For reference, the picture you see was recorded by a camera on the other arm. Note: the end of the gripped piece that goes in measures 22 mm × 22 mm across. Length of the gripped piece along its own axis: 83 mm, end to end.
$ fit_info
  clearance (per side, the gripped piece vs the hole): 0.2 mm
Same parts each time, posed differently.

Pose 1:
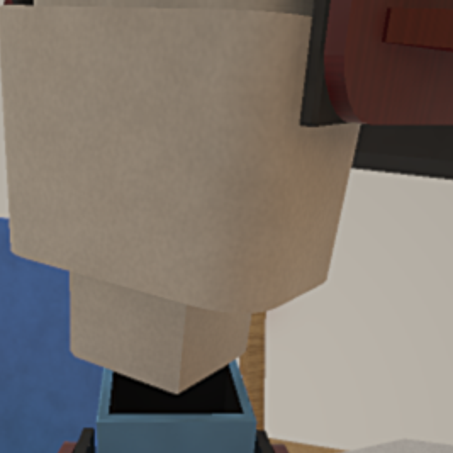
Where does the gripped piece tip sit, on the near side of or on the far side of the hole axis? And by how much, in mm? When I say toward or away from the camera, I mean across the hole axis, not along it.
0.4 mm to the near side
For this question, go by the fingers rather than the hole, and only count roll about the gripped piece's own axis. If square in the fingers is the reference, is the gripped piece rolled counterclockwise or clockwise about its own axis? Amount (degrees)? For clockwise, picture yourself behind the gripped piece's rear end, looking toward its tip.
7.2° counterclockwise
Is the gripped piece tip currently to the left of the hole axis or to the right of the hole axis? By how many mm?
2.4 mm left
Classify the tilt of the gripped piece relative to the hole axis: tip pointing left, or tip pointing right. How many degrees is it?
3.7° left
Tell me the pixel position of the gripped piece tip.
(160, 356)
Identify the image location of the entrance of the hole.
(173, 385)

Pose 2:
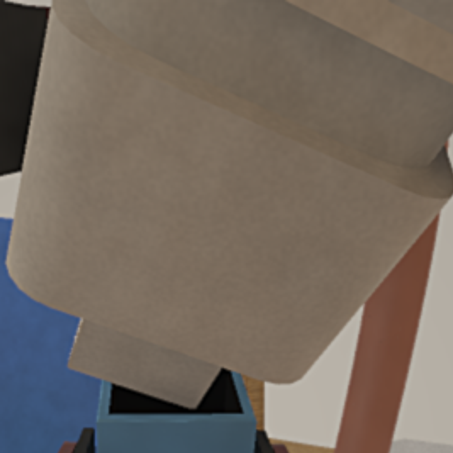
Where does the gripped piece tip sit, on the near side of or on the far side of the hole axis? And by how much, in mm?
0.2 mm to the far side
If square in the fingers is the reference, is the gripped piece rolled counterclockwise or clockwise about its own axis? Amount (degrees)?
13.1° counterclockwise
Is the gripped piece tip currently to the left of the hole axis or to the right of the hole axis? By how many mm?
6.0 mm left
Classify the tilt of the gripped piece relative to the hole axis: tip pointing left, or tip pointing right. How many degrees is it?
19.2° left
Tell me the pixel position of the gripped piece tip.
(139, 344)
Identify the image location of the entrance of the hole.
(173, 385)

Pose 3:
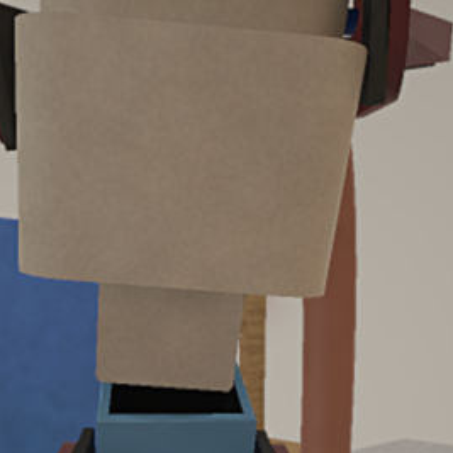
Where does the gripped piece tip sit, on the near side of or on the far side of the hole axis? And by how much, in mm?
0.2 mm to the near side
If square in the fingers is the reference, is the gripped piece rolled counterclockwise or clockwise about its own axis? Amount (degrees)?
12.9° counterclockwise
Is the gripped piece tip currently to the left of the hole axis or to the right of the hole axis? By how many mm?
1.8 mm left
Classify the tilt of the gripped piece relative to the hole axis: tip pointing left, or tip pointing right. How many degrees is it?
3.9° left
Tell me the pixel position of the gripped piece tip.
(163, 368)
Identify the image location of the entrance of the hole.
(173, 385)

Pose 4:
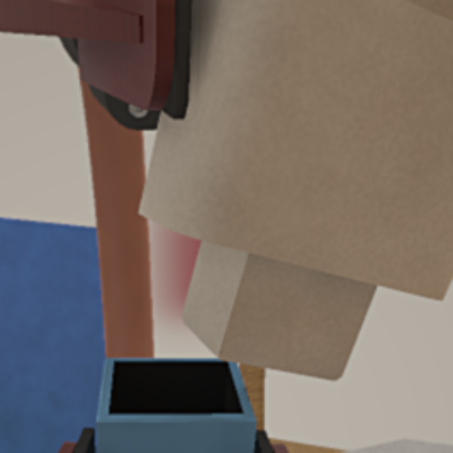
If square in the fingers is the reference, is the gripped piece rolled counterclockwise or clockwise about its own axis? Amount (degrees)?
0.7° counterclockwise
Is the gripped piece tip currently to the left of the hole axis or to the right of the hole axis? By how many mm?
14.1 mm right
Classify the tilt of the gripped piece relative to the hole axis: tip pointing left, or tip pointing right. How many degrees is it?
13.1° left
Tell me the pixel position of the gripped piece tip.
(255, 350)
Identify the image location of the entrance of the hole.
(173, 385)

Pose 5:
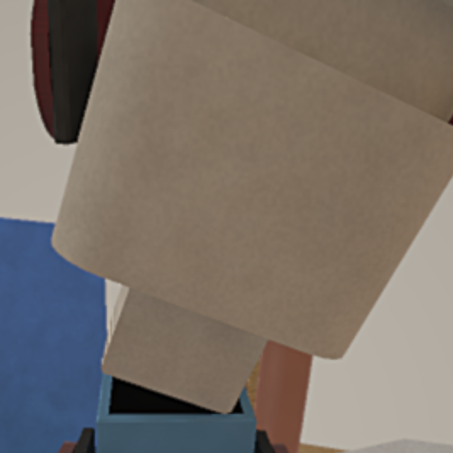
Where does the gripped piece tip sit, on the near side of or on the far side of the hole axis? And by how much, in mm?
1.9 mm to the near side
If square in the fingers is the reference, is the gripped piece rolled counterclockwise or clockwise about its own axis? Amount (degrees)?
8.9° counterclockwise
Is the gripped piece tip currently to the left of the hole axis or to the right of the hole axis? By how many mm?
1.5 mm left
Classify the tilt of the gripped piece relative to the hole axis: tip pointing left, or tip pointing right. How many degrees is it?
20.5° left
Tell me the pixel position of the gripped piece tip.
(165, 364)
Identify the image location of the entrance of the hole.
(173, 385)

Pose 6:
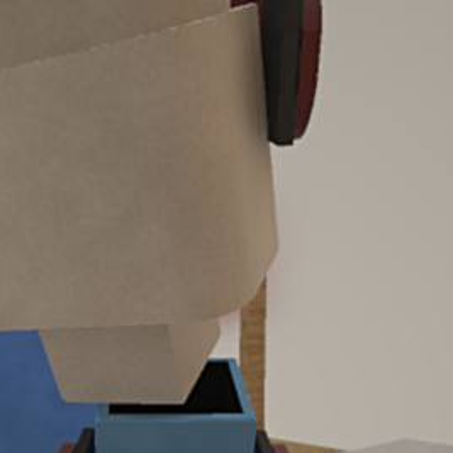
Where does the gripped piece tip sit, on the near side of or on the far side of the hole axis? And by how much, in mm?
1.3 mm to the near side
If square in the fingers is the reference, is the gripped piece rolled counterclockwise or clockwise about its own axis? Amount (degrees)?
21.4° clockwise
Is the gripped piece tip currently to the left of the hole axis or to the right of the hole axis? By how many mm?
4.9 mm left
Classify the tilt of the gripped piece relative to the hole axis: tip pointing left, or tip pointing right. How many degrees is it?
12.1° right
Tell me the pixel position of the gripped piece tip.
(145, 370)
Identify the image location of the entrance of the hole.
(173, 385)

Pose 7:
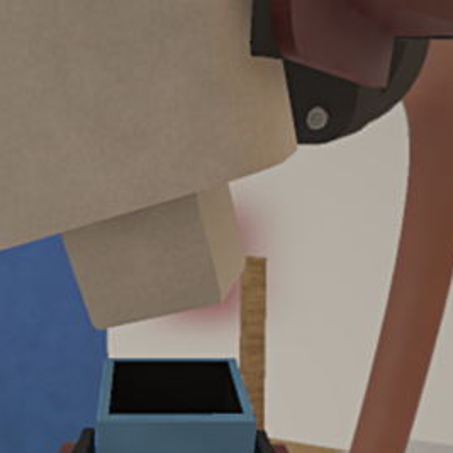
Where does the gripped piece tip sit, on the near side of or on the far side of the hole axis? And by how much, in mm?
2.8 mm to the far side
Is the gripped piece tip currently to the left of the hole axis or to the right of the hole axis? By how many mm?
0.0 mm
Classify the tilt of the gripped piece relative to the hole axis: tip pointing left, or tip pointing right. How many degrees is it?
17.2° right
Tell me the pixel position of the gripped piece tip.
(174, 298)
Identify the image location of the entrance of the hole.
(173, 385)

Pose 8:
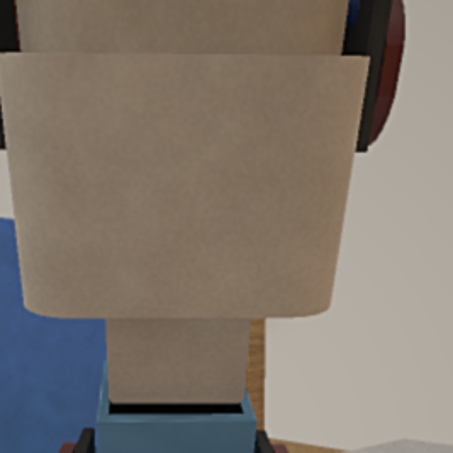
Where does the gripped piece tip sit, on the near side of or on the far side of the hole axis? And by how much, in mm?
0.0 mm
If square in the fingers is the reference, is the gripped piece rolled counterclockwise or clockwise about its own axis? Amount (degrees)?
0.0°
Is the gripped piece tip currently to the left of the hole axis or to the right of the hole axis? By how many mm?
0.0 mm
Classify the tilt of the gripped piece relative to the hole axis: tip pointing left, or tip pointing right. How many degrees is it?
0.0°
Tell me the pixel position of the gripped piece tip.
(173, 376)
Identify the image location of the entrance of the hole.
(173, 385)
